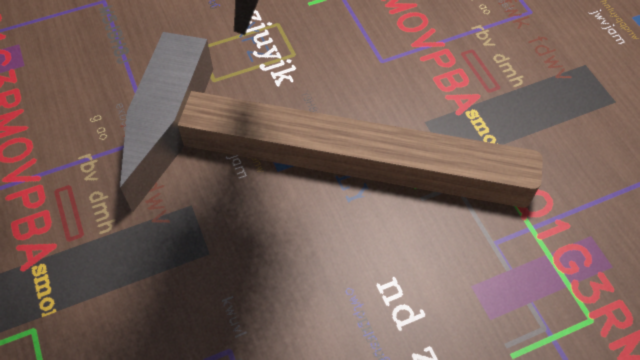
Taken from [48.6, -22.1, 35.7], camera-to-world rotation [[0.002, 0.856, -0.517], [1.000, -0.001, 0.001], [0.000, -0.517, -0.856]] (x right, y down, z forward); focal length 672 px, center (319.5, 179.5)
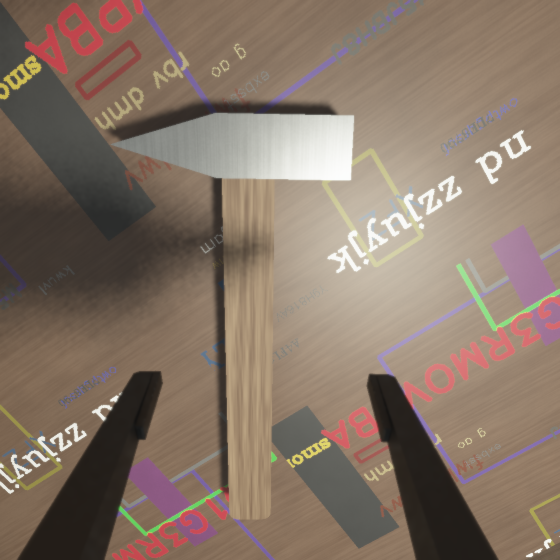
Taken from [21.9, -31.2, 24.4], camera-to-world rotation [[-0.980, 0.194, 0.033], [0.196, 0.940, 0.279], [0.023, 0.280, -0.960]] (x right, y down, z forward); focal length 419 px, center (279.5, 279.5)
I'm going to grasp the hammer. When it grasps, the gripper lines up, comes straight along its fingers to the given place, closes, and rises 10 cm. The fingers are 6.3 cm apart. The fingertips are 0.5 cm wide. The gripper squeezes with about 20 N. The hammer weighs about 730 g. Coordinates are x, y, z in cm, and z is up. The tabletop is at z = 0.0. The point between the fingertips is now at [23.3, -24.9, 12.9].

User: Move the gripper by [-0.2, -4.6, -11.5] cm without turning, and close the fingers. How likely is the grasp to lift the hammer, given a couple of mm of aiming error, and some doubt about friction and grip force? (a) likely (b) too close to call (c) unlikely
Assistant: a

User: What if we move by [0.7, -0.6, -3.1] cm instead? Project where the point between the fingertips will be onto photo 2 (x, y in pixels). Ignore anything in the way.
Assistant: [244, 324]

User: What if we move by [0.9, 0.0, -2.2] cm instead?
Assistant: [241, 351]

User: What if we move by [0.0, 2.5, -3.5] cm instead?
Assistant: [278, 388]

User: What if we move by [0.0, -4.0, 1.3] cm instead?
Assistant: [232, 262]

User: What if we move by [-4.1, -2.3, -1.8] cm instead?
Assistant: [374, 265]

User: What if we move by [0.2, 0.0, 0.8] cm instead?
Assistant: [258, 393]

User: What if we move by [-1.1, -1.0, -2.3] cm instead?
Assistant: [290, 313]

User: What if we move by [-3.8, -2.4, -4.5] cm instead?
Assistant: [348, 247]
